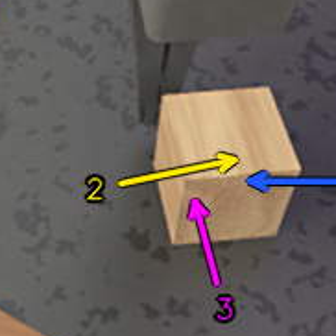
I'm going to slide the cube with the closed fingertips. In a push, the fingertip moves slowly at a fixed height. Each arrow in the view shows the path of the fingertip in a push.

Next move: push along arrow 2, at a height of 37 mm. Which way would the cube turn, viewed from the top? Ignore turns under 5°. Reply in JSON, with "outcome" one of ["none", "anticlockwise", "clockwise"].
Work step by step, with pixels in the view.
The push goes from (121, 183) to (234, 159).
In the view, it goes mostly right.
The center of mass is at (220, 166). Projected to the push's height, it's at (225, 145).
The push's line passes below the center of mass.
Pushing right, below the center of mass, turns it counterclockwise.
Answer: {"outcome": "anticlockwise"}
